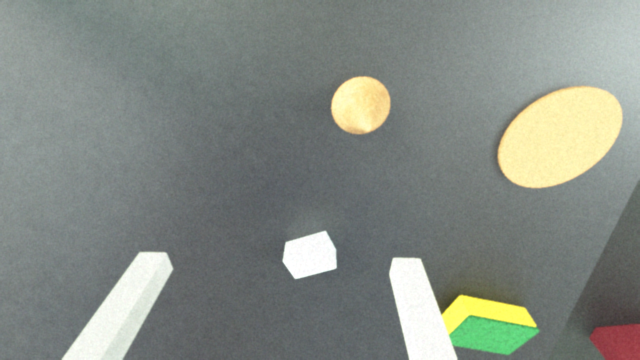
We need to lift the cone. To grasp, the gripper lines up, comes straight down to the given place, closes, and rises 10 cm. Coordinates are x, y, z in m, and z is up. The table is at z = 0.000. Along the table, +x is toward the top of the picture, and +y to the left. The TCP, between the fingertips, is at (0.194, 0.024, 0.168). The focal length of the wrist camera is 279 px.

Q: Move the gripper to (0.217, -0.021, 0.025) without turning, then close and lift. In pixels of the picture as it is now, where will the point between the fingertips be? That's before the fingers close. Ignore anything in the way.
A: (357, 100)

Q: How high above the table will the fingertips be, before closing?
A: 0.025 m

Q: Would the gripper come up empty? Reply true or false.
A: true
